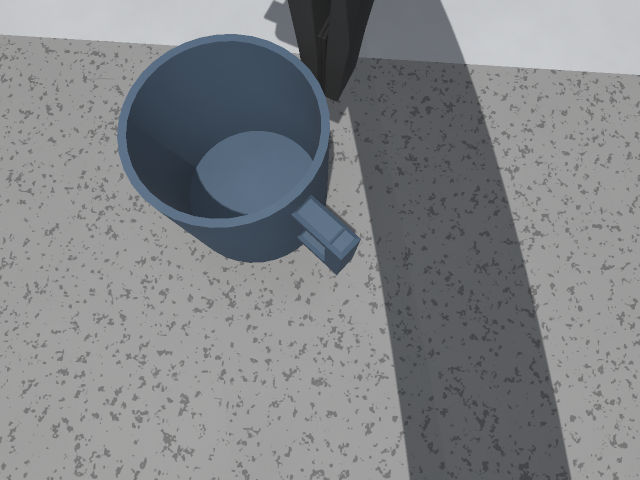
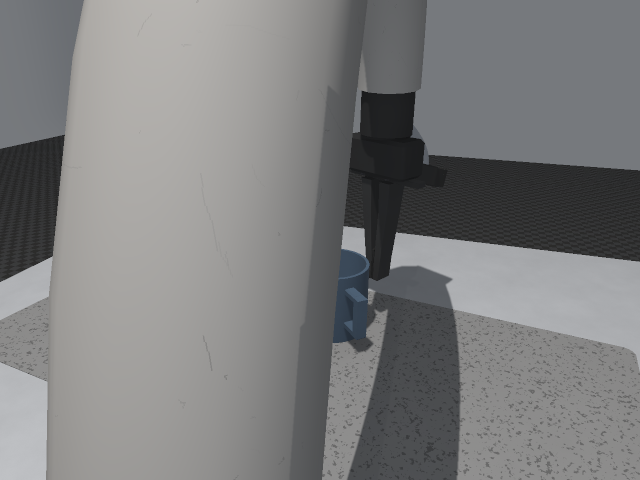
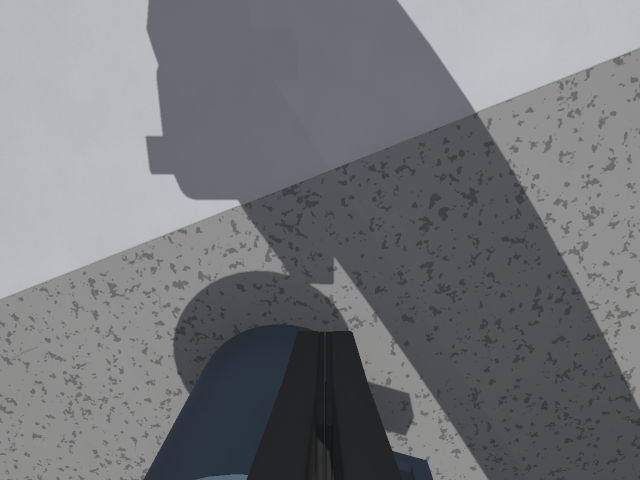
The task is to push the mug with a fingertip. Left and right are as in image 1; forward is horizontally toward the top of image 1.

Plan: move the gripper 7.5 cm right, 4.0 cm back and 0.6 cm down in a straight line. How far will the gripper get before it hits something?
All the way
